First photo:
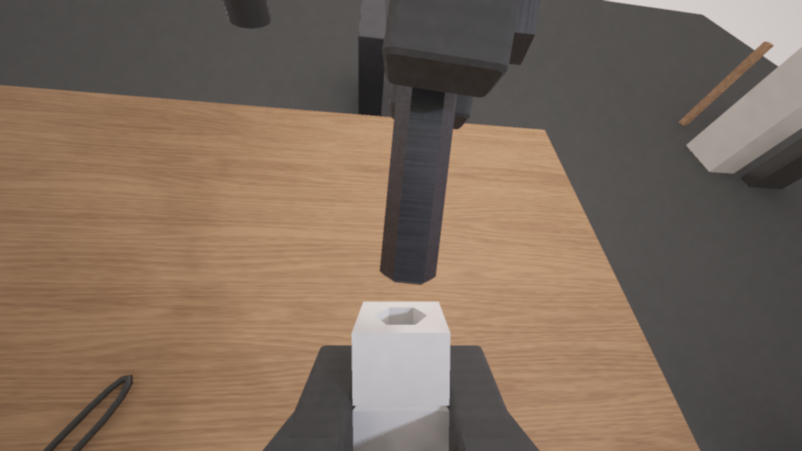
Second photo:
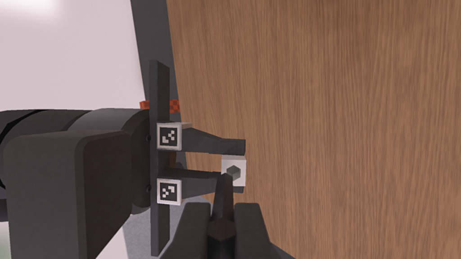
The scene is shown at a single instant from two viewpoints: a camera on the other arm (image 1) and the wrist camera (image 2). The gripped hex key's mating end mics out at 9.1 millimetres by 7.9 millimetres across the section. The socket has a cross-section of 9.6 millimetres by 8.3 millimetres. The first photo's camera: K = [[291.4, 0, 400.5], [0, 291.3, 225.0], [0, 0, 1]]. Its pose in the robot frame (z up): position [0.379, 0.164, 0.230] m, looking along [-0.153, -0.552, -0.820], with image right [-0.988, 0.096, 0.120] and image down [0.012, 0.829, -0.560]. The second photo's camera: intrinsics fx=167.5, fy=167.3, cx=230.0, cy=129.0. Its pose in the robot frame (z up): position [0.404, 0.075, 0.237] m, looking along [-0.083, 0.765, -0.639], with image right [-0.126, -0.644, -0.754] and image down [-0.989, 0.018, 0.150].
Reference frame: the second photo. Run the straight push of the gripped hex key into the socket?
Not yet. Tilt the gripped hex key's back end 2° to the right and 6° toward the viewer, pivoting on its tip. Move the gripped hex key 5 mm to the right and 1 mm toward the viewer. Then push it straight in.
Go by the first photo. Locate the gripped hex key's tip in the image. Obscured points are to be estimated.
[407, 277]
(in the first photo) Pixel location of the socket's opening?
[400, 315]
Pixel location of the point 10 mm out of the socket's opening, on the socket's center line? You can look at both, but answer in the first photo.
[400, 260]
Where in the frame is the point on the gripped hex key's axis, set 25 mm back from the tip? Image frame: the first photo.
[424, 118]
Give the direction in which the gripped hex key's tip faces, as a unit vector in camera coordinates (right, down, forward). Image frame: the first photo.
[-0.10, 0.99, 0.11]
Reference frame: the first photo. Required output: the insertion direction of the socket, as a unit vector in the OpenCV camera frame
[0.00, 1.00, 0.08]
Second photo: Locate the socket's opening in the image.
[233, 173]
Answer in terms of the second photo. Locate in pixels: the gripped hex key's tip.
[225, 180]
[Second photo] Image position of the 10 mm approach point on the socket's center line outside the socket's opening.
[234, 179]
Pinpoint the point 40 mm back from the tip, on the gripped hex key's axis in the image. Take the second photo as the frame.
[221, 245]
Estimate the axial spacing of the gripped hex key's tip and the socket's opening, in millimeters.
8 mm
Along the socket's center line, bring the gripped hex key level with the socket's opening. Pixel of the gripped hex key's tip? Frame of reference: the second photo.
[225, 174]
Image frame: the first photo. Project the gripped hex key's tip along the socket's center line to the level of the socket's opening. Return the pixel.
[407, 326]
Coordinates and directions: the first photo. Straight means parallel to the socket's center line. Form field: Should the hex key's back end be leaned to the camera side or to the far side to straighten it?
The back end should be leaned 2° to the far side.
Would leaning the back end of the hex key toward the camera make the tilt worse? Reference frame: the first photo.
Yes
